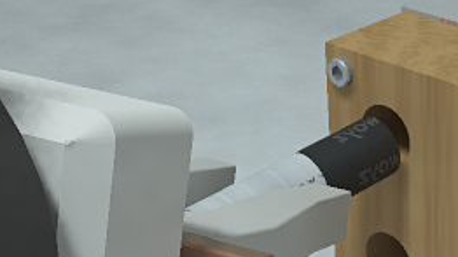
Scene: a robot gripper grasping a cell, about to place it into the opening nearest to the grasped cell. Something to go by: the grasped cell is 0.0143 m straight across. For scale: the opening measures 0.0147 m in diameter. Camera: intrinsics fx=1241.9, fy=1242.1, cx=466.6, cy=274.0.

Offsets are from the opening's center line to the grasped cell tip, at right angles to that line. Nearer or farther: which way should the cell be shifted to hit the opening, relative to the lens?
Nearer
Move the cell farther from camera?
No
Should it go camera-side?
Yes.
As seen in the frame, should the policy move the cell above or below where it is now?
Above
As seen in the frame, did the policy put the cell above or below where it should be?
Below
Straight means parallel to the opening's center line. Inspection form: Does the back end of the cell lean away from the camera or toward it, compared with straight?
The back end leans 8° away from the camera.
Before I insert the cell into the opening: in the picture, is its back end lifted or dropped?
Dropped
